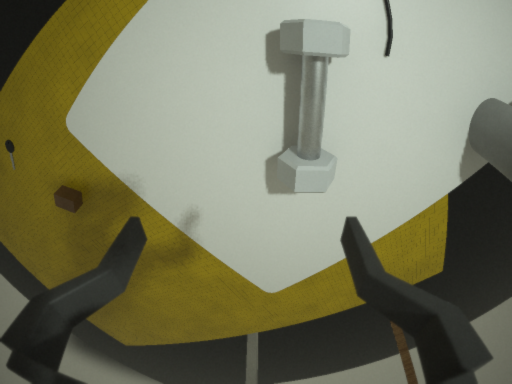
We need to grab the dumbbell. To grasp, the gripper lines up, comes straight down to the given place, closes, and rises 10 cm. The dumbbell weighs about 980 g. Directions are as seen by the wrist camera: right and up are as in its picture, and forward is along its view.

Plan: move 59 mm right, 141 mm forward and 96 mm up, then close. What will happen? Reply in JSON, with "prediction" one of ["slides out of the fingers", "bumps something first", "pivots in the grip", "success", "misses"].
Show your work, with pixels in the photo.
Open fingertips: (273, 104) and (349, 107)
Their height above the table: 22 mm
Way in: clear.
The fingers overlap it by 17 mm from their tips.
Width at the pads: 23 mm
Once gripped, the pads press on it head-on.
Weight: about 980 g
Center of mass: (312, 107), 0 mm horizontally from the middle of where it's gripped
The pads can hold that.
Answer: {"prediction": "success"}

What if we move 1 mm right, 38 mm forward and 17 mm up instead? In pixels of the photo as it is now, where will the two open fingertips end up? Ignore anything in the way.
(175, 186) and (320, 185)

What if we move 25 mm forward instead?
(164, 221) and (325, 221)

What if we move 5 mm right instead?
(155, 229) and (356, 228)

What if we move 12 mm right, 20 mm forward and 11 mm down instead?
(187, 247) and (351, 246)
